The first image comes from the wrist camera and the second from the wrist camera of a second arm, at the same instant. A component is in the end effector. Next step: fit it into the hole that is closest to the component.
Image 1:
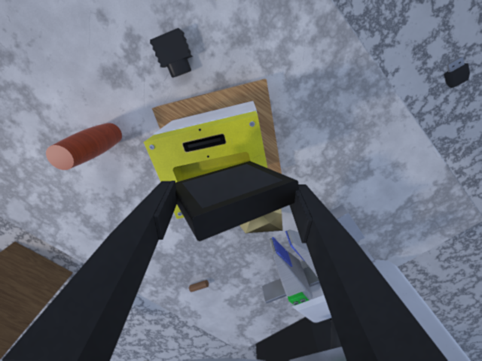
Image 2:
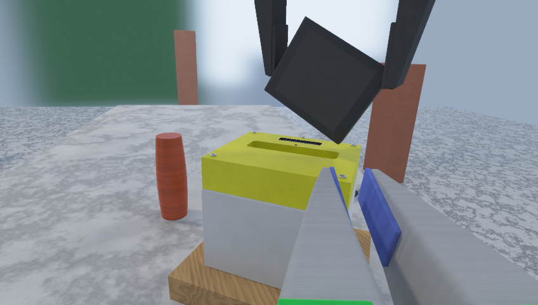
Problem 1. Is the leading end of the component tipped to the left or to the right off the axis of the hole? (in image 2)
left
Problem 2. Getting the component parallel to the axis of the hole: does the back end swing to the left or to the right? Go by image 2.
left
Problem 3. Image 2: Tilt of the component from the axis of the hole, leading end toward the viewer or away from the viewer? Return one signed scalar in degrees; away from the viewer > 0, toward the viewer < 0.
+6.7
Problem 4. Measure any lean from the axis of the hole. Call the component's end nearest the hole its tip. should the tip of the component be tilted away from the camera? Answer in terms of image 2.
no
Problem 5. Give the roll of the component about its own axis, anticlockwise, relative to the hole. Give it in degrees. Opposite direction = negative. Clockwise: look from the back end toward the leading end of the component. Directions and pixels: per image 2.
-6.4
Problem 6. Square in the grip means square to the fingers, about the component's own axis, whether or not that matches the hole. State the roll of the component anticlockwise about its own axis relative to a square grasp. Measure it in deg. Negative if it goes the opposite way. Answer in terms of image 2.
+10.4
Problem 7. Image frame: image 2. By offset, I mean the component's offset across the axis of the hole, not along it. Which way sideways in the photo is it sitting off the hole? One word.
right
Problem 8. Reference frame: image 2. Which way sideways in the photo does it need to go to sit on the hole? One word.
left
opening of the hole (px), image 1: (211, 168)
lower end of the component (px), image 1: (215, 180)
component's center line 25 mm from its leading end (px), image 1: (229, 191)
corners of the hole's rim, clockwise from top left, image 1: (171, 167), (248, 151), (252, 169), (178, 184)
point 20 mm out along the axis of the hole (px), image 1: (208, 178)
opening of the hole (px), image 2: (291, 149)
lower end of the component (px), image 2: (302, 115)
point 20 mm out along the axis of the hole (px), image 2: (293, 122)
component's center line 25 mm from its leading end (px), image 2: (322, 84)
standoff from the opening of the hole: 25.7 mm
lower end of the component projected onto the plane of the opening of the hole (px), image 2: (300, 150)
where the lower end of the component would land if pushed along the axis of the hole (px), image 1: (218, 166)
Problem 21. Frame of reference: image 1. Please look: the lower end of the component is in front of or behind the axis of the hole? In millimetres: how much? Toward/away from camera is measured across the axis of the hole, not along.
3.3 mm in front
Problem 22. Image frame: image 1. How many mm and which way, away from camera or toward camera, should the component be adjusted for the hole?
3.3 mm away from the camera.
